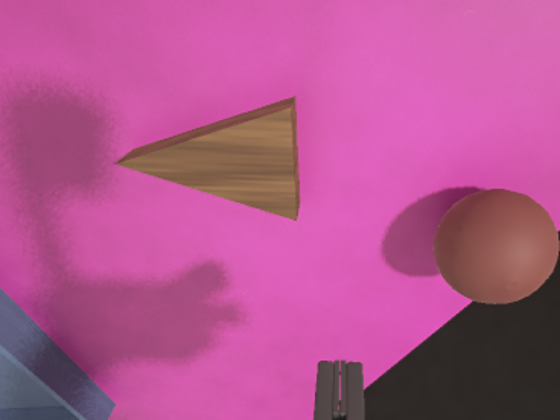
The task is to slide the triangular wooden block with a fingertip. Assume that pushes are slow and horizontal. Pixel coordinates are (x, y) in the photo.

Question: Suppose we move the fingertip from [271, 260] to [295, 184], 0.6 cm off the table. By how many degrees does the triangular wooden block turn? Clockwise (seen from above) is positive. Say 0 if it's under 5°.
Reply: -28
